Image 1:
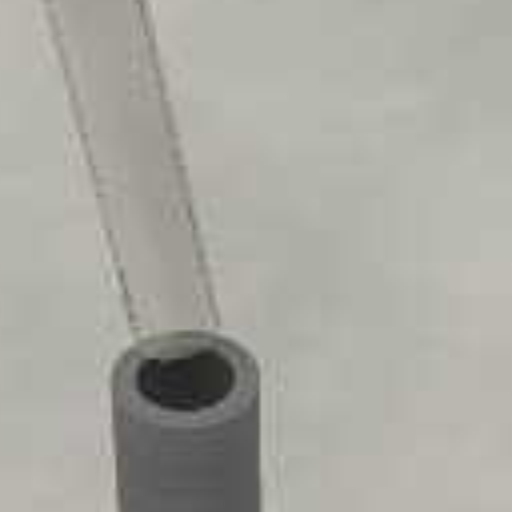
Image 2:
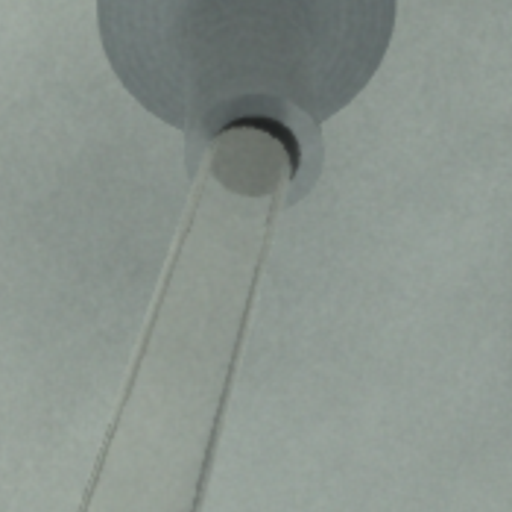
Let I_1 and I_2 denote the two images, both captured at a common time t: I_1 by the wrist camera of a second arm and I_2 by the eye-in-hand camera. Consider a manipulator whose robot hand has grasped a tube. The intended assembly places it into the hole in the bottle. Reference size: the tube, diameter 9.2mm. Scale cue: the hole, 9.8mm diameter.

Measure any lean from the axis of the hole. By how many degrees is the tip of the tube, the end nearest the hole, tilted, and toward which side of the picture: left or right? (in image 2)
10° to the right
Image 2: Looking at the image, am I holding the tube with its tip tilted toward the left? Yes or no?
No
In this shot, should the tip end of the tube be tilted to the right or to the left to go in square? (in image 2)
It should be tilted to the left.
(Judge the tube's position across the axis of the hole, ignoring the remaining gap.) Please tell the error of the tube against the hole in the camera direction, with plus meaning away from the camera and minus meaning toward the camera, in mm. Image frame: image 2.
-1.6 mm
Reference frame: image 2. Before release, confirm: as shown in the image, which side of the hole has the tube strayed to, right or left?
Left
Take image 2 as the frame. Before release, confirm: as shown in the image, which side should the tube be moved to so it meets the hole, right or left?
Right
